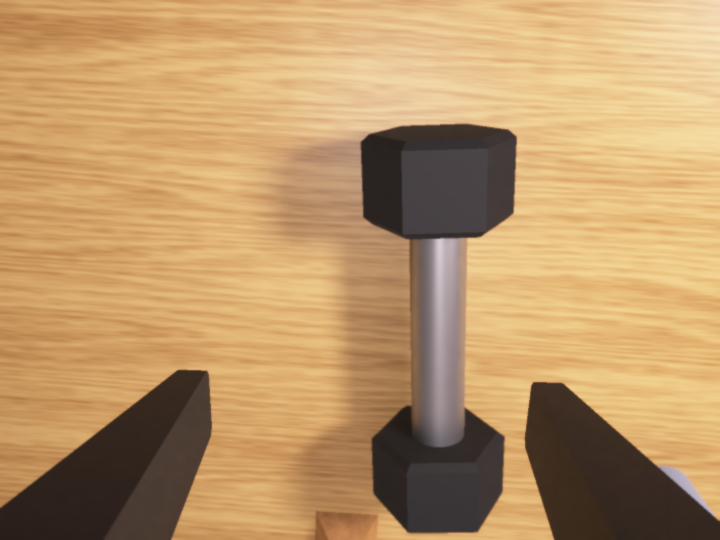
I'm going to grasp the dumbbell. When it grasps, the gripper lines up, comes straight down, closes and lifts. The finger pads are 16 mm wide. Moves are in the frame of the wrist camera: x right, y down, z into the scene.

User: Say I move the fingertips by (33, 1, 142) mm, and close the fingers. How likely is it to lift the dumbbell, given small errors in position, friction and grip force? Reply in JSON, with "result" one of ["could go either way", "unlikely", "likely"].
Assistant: {"result": "unlikely"}

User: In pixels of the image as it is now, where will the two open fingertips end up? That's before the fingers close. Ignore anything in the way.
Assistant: (363, 338) and (520, 343)

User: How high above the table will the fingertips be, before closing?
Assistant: 34 mm
